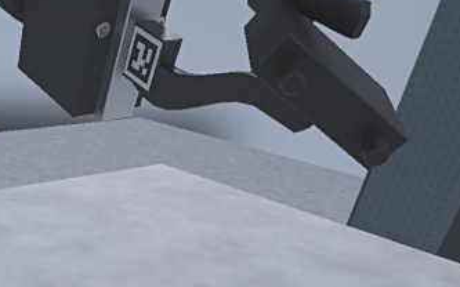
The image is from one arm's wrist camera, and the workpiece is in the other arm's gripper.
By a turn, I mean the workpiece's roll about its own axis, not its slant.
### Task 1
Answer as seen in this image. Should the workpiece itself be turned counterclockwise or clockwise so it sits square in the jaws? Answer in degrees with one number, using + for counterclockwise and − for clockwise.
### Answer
25.0
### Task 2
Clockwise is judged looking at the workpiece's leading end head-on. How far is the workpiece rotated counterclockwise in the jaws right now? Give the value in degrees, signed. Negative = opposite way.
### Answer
-25.0
